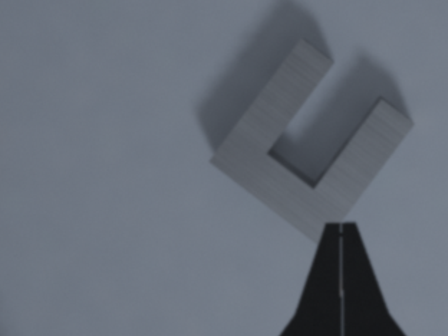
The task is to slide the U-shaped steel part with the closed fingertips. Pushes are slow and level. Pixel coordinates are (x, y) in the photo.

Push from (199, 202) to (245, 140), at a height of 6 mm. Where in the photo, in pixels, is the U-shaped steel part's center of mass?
(306, 147)

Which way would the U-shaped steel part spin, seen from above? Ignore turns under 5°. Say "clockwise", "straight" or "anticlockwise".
clockwise
